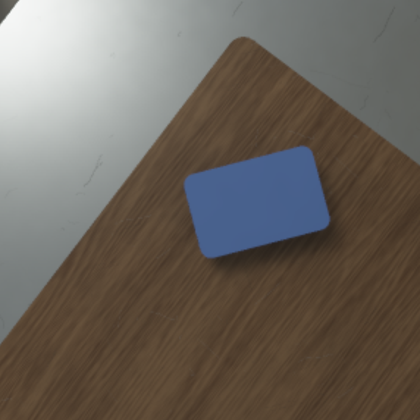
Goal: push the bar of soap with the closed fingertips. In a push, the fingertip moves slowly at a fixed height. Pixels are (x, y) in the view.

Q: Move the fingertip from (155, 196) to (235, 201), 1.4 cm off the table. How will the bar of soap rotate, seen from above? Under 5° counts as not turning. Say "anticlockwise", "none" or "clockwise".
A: none

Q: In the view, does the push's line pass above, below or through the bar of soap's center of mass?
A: Through it

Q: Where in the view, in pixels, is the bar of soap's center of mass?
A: (254, 202)

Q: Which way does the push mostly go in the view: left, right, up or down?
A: right
